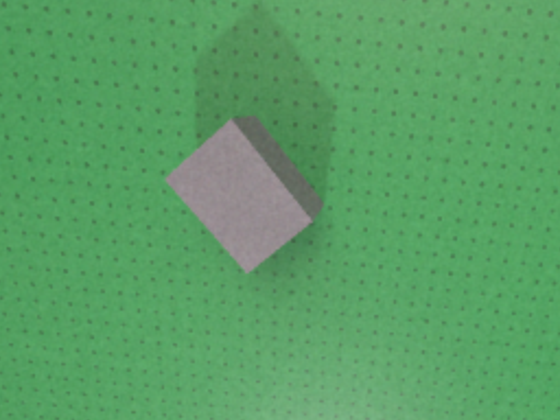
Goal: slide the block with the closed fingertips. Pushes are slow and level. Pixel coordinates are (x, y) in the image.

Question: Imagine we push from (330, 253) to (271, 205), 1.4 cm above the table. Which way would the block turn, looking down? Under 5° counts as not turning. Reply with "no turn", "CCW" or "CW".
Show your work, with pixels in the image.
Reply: In the image, it goes mostly left.
The center of mass is at (251, 192).
The push's line passes through the center of mass.
Pushing left, through the center of mass, slides it with almost no turn.
Answer: no turn
